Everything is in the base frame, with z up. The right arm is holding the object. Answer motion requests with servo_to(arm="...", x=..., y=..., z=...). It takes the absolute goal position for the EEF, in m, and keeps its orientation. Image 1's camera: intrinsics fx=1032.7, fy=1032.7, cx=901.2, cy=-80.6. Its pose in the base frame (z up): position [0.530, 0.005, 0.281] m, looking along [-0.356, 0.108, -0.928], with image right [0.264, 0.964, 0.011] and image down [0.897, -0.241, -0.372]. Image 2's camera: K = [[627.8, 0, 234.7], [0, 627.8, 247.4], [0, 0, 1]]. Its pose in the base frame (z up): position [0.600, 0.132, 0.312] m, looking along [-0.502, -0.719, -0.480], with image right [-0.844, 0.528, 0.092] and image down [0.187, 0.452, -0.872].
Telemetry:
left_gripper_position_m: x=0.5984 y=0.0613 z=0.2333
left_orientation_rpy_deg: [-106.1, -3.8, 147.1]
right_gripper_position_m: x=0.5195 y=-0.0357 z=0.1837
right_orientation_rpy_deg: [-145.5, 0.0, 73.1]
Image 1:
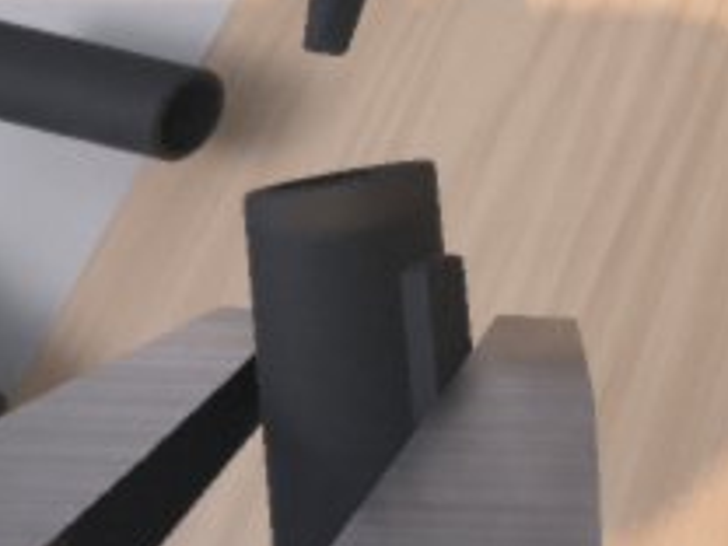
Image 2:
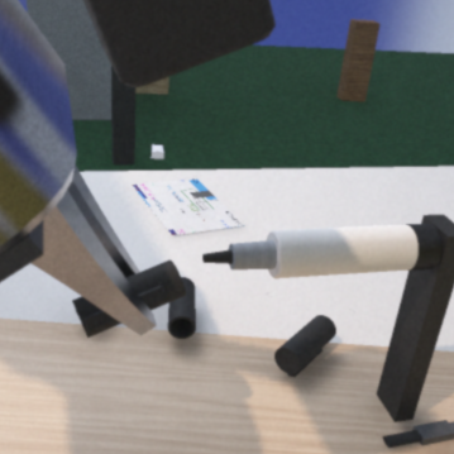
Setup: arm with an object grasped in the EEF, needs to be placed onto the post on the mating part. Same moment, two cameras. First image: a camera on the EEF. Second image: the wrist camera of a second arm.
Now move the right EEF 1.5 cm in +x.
servo_to(arm="right", x=0.5345, y=-0.0357, z=0.1837)

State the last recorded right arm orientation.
[-145.5, 0.0, 73.1]
